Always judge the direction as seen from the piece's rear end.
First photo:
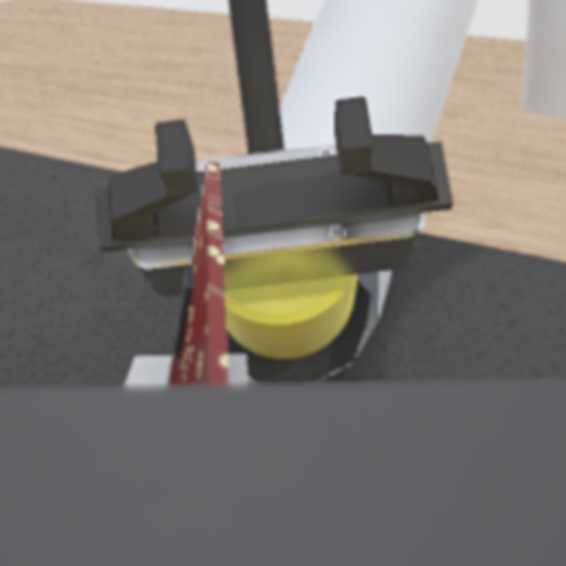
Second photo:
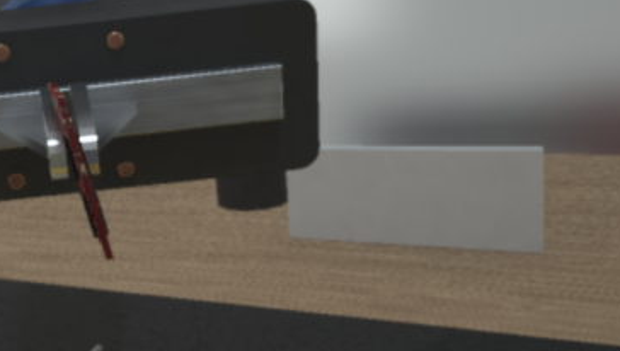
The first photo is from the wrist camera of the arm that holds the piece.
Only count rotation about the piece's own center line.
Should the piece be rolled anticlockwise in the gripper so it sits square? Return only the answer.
Yes

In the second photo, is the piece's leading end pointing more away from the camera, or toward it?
Toward

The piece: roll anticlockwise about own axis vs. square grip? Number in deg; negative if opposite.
-11
